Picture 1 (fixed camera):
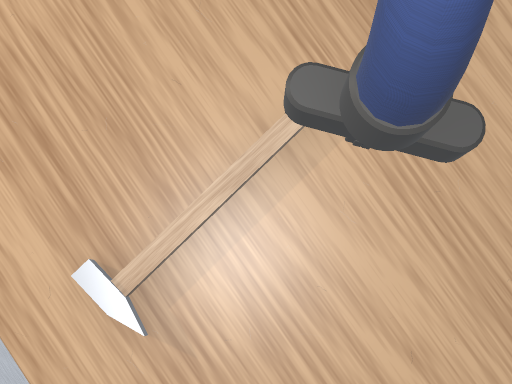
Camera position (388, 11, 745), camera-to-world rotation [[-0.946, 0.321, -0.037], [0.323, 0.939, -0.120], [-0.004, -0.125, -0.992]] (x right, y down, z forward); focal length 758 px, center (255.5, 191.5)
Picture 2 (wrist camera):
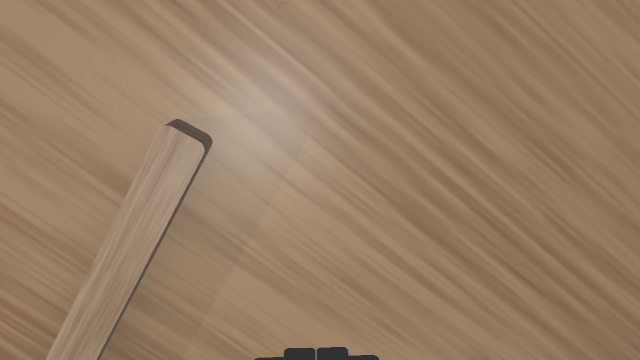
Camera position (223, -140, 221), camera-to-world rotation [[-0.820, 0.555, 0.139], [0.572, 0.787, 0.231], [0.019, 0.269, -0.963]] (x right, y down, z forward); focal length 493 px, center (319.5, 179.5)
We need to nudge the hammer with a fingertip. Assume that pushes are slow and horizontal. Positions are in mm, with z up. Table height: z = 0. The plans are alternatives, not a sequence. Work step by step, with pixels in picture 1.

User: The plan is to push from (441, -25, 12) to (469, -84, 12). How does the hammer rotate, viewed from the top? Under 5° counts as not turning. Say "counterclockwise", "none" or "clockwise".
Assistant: Center of mass: (124, 279)
Path: (194, 270) to (147, 221)
Looking along the push, its line passes 54 mm right of the center of mass.
Pushing on the right turns it counterclockwise.
Answer: counterclockwise

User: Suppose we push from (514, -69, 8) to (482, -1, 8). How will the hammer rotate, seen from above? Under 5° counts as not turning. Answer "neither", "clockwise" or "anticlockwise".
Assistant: Center of mass: (124, 279)
Path: (108, 251) to (161, 307)
Looking along the push, its line passes 7 mm left of the center of mass.
Pushing on the left turns it clockwise.
Answer: clockwise

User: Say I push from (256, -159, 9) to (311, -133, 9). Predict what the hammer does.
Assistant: Center of mass: (124, 279)
Path: (328, 81) to (285, 123)
Looking along the push, its line passes 2 mm right of the center of mass.
That leaves almost no lever to turn it.
Answer: It slides along with almost no turn.
